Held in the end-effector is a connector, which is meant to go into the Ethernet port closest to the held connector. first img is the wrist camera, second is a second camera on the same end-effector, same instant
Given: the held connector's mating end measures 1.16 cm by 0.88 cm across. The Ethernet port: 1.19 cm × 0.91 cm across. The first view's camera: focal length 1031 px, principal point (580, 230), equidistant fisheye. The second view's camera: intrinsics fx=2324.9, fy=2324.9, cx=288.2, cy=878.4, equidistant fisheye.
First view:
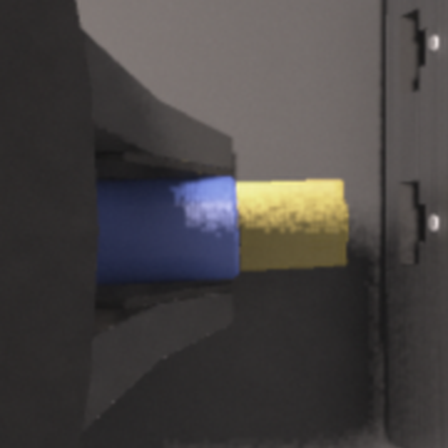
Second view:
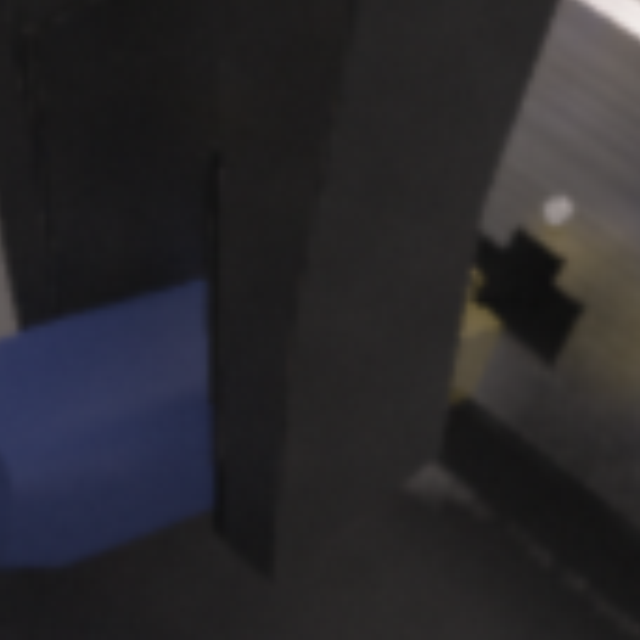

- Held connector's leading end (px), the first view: (340, 222)
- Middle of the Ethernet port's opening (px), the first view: (409, 223)
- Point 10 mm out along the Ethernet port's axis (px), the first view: (343, 223)
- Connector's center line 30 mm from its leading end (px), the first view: (125, 231)
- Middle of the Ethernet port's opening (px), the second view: (510, 302)
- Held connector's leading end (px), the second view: (432, 317)
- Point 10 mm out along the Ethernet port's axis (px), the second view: (441, 305)
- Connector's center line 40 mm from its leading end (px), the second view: (60, 440)
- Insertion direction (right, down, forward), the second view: [0.59, -0.23, 0.77]
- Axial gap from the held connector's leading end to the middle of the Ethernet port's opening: 10 mm
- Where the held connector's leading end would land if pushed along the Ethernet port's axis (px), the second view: (501, 314)
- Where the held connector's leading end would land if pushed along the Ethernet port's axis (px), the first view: (405, 222)
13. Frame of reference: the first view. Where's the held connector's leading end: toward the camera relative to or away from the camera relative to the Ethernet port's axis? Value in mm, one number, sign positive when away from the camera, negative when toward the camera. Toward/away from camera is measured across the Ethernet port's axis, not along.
1
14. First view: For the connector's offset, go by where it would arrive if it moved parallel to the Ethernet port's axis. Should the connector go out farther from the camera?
No
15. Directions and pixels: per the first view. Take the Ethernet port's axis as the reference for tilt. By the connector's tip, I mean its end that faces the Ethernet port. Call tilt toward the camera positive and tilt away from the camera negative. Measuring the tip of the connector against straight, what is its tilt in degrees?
+9°
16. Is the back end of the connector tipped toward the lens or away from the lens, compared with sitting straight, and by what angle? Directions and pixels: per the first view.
Away from the lens, 9°
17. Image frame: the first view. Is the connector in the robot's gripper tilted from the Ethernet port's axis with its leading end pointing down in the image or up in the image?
Up
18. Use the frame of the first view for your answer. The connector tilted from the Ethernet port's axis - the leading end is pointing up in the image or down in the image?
Up
